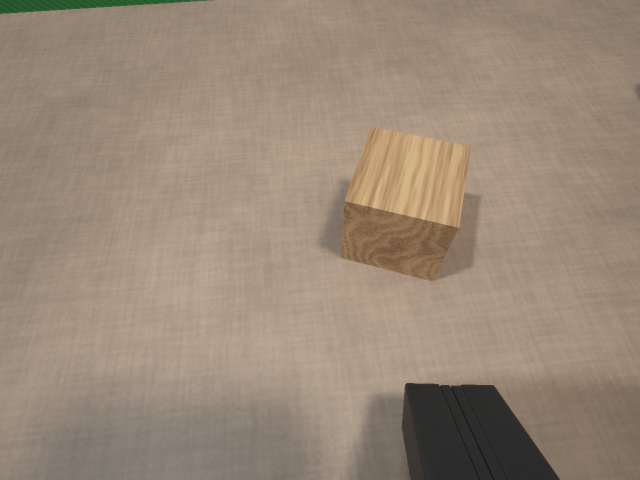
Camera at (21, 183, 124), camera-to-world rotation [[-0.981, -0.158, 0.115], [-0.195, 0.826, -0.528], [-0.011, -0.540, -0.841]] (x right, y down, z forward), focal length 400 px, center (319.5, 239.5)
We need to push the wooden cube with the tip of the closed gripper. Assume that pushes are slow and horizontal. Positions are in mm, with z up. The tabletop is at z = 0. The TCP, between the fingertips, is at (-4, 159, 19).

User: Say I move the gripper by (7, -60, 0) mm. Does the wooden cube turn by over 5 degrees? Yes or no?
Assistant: Yes

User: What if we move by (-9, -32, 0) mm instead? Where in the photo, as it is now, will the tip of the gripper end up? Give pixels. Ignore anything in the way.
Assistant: (484, 295)

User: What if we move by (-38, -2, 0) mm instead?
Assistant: (611, 433)
